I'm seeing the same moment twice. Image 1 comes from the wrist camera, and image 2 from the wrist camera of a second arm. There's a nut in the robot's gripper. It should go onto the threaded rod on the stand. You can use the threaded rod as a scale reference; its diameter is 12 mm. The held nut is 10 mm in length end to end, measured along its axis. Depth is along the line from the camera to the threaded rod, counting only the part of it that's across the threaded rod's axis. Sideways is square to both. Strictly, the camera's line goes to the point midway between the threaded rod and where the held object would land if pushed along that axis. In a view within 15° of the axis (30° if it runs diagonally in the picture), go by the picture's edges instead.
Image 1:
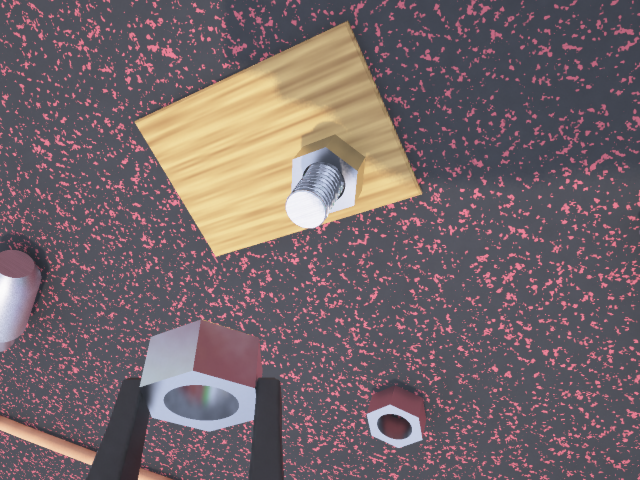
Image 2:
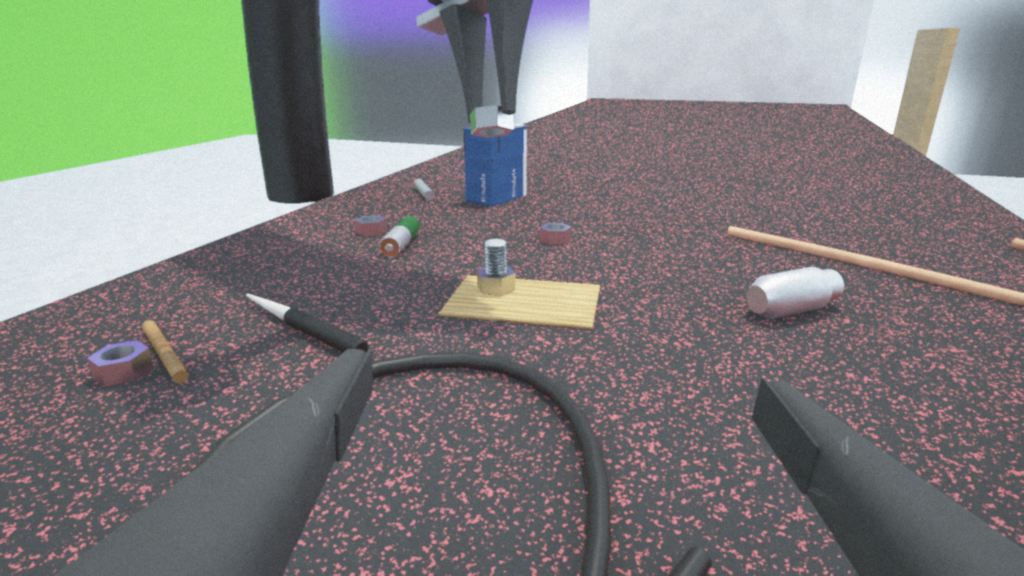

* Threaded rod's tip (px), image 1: (305, 210)
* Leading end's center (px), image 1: (208, 352)
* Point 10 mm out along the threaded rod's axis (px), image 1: (293, 228)
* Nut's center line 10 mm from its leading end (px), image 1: (201, 402)
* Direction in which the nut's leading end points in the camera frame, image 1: [0.00, -0.74, 0.67]
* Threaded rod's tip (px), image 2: (495, 242)
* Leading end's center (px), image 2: (492, 132)
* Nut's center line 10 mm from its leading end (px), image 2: (491, 112)
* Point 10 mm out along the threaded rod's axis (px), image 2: (495, 224)
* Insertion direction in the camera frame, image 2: [0.01, 0.92, 0.39]
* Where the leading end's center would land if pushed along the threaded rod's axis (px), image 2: (494, 242)
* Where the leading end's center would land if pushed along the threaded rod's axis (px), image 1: (305, 206)
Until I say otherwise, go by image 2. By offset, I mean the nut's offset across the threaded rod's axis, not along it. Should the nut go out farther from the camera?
Yes
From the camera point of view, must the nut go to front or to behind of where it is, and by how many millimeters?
To behind, 0.8 mm
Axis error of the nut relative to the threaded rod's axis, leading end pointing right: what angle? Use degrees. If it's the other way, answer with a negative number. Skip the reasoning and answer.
2
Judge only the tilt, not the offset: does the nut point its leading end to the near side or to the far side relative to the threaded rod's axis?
Near side
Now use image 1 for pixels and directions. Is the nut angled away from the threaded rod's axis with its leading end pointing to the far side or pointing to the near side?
Near side
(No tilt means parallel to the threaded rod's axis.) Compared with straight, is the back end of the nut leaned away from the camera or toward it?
Away from the camera
